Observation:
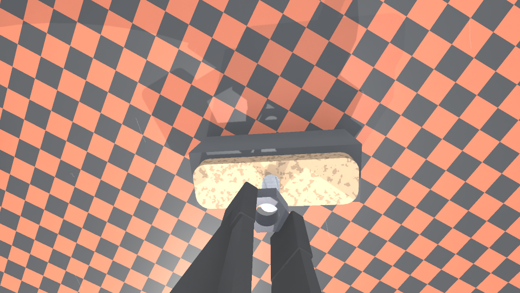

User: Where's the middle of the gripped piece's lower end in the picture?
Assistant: (266, 204)
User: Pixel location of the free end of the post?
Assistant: (269, 203)
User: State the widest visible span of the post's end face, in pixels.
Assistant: 20 px
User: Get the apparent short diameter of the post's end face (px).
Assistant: 18 px
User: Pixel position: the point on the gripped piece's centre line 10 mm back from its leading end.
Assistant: (266, 214)
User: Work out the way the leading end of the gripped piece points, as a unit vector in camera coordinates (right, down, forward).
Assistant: [0.03, -0.27, 0.96]
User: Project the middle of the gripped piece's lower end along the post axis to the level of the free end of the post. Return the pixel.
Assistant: (267, 197)
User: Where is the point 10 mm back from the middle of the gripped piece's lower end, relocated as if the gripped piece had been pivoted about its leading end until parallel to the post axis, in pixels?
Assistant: (265, 215)
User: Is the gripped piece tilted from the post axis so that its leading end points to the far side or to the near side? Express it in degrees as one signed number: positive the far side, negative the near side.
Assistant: 1
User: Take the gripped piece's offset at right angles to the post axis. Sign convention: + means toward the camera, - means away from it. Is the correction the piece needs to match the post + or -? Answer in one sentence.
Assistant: The correction is -.
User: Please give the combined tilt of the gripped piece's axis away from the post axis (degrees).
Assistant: 2 degrees
